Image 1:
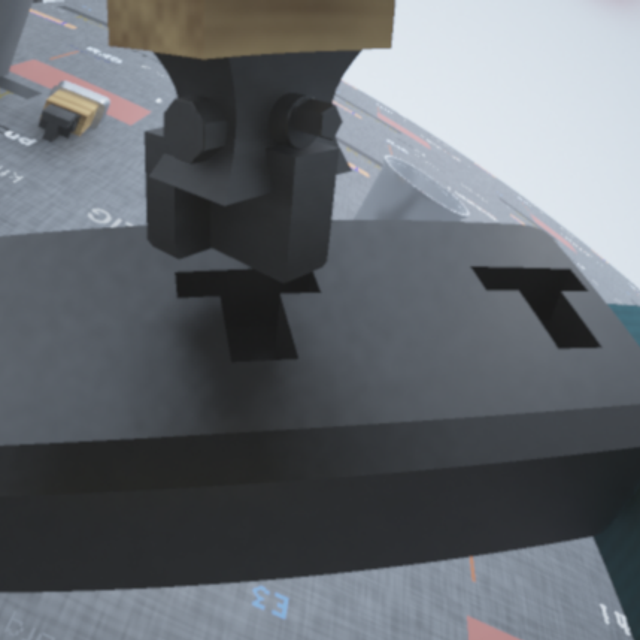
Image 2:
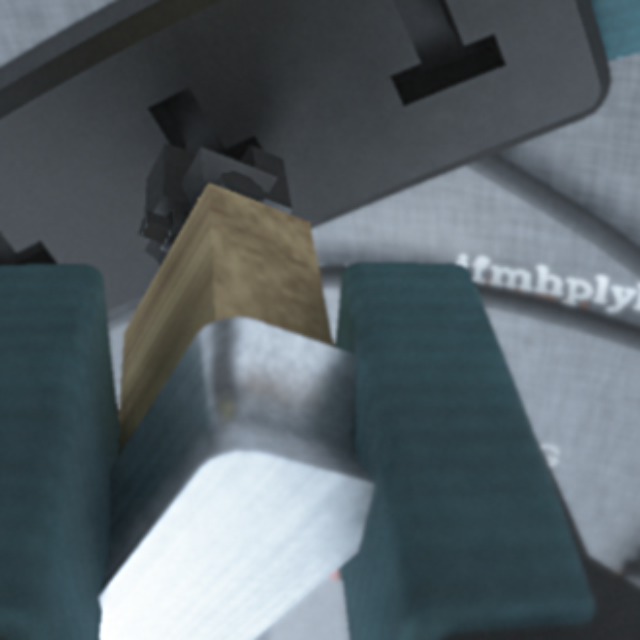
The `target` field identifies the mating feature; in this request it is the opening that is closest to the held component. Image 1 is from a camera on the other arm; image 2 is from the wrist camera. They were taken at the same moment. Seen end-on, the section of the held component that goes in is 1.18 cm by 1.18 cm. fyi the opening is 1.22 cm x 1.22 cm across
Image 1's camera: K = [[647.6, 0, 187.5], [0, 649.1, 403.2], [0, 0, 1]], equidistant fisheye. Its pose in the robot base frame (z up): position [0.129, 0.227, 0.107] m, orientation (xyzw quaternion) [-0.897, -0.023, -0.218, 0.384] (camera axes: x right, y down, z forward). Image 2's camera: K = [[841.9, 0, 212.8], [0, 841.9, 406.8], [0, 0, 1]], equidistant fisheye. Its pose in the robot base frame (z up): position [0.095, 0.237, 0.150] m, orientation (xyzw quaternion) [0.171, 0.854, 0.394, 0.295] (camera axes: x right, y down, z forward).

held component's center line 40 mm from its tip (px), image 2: [221, 493]
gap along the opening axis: 4.1 mm
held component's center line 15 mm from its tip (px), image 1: [259, 63]
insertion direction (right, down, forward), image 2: [0.01, -0.67, 0.74]
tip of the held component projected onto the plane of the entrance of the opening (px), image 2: [207, 161]
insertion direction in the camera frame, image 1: [0.01, 0.70, 0.71]

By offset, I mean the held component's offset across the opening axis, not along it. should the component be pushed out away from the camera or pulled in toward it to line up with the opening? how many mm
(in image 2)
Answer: pulled in toward the camera, 2.2 mm

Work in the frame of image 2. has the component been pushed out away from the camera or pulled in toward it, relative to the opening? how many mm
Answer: pushed out away from the camera, 2.2 mm

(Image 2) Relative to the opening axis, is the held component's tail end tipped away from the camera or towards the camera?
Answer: away

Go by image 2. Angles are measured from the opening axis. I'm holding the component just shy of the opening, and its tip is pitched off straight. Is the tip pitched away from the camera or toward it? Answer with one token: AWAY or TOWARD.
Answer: TOWARD
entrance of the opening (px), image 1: [253, 310]
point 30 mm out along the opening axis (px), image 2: [186, 300]

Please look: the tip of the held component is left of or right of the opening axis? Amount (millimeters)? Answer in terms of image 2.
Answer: right, 1.4 mm
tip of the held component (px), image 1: [251, 250]
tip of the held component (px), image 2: [206, 178]

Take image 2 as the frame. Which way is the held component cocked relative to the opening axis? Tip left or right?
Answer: left

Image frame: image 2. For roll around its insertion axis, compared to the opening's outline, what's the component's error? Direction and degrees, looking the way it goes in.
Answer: Counterclockwise 36°

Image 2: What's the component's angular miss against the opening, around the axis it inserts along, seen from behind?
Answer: 36 degrees counterclockwise
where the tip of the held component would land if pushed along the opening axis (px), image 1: [248, 292]
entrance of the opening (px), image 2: [195, 143]
